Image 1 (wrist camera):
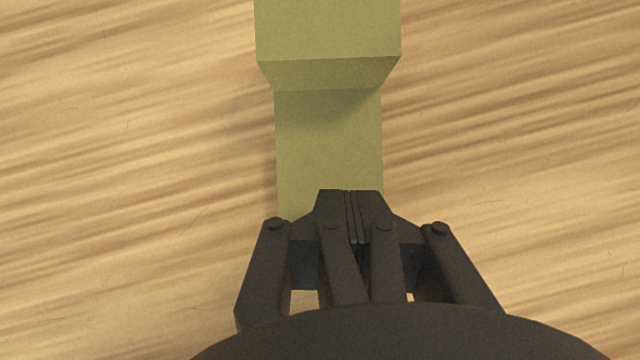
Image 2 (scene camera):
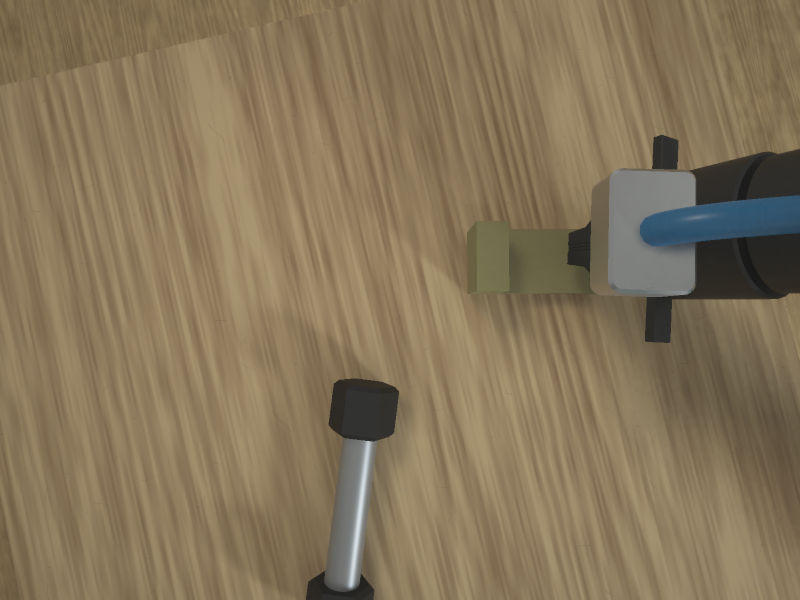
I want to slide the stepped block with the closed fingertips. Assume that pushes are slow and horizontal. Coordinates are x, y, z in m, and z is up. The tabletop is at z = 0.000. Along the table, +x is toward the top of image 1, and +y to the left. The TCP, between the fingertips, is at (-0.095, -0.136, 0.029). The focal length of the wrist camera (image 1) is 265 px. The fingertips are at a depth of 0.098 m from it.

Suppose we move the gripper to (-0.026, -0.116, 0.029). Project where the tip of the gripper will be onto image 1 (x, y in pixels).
(294, 22)

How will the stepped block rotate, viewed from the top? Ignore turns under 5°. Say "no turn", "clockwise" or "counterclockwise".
no turn
